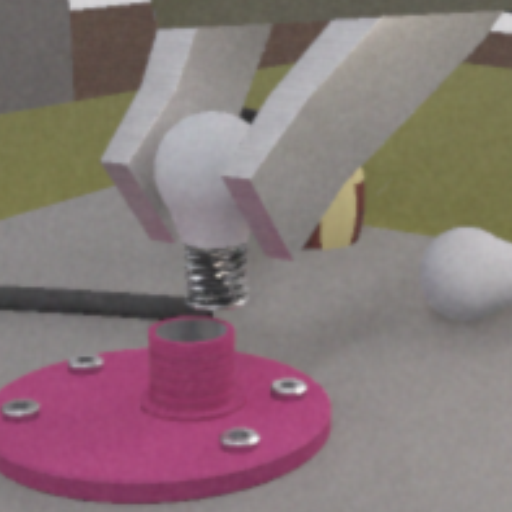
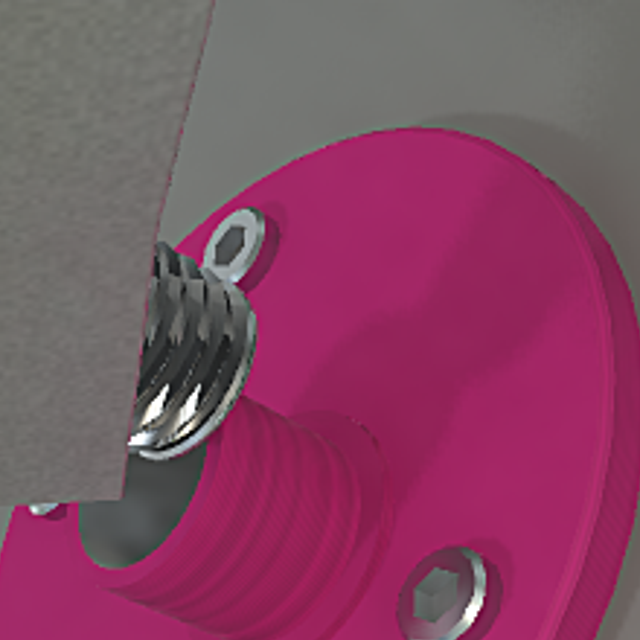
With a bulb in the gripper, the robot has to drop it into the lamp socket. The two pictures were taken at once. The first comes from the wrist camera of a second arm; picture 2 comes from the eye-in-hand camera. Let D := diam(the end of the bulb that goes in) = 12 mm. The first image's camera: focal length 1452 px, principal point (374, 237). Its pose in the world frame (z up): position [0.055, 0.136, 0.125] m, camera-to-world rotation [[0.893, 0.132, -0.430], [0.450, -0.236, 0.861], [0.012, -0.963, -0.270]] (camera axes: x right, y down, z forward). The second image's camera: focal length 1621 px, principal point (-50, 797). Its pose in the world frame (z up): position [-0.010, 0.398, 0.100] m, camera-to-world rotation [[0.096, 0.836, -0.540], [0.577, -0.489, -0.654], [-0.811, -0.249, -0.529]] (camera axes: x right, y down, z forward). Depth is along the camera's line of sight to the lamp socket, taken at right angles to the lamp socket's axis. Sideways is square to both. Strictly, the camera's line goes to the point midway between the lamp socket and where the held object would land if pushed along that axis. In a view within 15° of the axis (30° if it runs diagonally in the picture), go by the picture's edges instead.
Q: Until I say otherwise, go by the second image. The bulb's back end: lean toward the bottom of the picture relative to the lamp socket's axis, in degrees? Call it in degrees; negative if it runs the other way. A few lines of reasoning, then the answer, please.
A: Leading end at (194, 376)
10 mm back along its center line: (73, 308)
If it were straight, that would be at (72, 312)
The difference has a component of 3.9 px toward the top of the picture
At about 17.4 px/mm, that's 3.9 / 17.4 = 0.2 mm
Its back end leans asin(0.2 / 10) = 1° that way, so its leading end points toward the bottom of the picture
=> -1

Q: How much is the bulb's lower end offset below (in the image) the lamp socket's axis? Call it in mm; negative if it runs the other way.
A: -7.2

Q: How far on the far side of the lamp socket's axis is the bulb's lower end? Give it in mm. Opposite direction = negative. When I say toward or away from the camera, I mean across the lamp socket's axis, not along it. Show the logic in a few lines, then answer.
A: The second image: leading end at (194, 376), lamp socket at (139, 477)
The first image: leading end at (216, 302), lamp socket at (191, 330)
Let g be the gap along the axis, d the offset away from the second image's camera, and s the offset downward in the second image
s ≈ -7.2 mm
In the second image it looks -0.4 mm out along the axis: 0.83 g + 0.56 d + 0.02 s = -0.4
In the first image it looks 4.9 mm across the axis (right is positive): -1.0 d - 0.02 s = 4.9
Solving: g = 2.9 mm, d = -4.8 mm
=> -4.8
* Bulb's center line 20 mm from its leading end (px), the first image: (213, 198)
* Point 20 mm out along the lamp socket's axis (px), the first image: (188, 224)
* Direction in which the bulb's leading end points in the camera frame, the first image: [0.00, 0.97, 0.25]
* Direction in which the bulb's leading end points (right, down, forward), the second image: [0.81, 0.27, 0.53]
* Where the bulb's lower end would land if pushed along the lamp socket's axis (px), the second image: (227, 394)
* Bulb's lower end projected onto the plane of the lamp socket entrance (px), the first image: (217, 316)
